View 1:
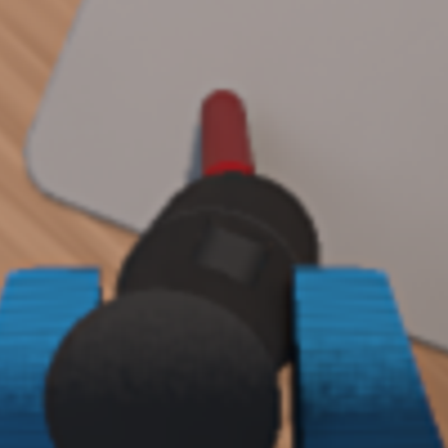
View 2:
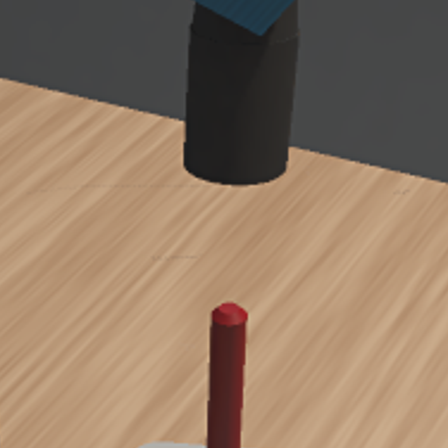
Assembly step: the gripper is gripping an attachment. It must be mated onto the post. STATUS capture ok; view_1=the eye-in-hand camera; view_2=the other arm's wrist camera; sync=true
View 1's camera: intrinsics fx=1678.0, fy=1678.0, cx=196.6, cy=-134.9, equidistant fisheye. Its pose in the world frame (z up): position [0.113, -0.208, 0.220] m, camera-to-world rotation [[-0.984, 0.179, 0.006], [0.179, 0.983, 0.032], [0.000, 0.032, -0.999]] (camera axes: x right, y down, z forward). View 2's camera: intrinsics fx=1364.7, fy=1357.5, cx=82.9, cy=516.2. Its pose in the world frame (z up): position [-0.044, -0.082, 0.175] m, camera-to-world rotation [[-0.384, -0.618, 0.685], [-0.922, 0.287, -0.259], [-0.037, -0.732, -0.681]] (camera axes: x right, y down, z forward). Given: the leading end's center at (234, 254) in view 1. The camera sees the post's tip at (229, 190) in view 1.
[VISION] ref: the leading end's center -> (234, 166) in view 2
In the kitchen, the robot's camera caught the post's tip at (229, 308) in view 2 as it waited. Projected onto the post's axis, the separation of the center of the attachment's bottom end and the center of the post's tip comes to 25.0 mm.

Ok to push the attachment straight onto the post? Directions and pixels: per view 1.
Not yet. Swing the attachment's rear end 7 degrees right and 4 degrees down in the image, pivoting on its leading end. Then slide it straight on.
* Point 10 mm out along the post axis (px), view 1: (231, 213)
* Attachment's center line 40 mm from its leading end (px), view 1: (178, 371)
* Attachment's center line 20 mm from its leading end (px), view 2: (244, 28)
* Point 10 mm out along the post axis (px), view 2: (231, 254)
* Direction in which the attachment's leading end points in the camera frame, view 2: [0.00, 0.81, 0.58]
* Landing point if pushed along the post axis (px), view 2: (228, 308)
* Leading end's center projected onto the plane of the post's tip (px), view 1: (229, 191)
